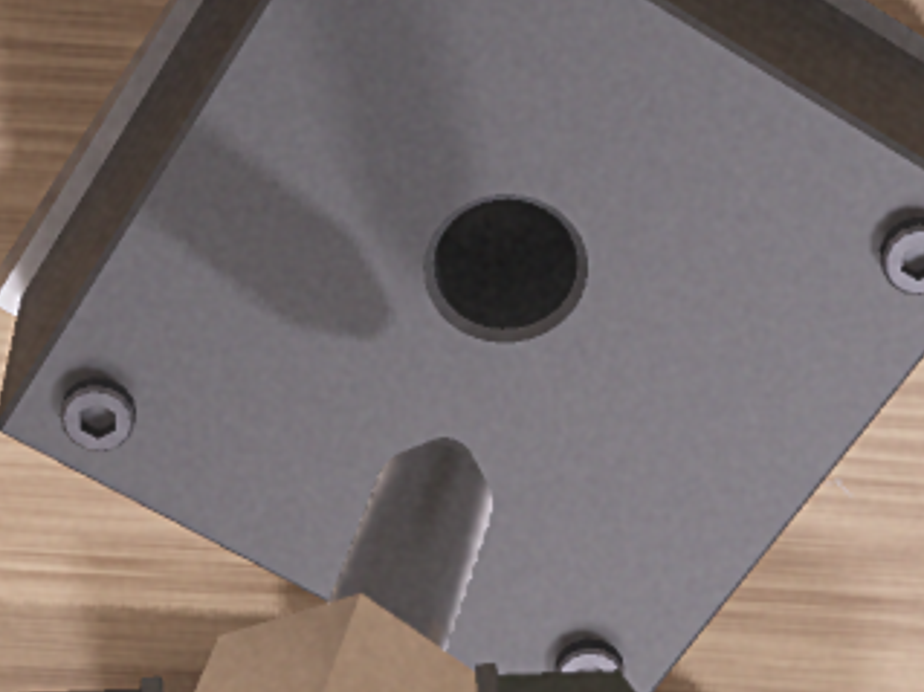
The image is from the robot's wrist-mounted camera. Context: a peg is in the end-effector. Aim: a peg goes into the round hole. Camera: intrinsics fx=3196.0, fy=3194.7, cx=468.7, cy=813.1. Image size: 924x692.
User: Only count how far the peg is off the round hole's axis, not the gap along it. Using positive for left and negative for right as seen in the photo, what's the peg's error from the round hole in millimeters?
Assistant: +4.4 mm

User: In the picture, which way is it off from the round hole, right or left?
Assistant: left

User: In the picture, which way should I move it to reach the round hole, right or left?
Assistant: right

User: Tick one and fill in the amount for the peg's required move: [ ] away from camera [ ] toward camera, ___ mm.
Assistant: Toward camera, 9.4 mm

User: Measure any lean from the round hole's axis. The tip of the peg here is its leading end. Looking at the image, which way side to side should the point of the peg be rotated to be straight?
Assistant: Left

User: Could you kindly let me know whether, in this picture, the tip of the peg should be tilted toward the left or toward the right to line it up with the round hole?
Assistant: The tip should be tilted toward the left.

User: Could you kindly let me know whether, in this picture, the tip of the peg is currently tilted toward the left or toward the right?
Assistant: The tip is tilted toward the right.
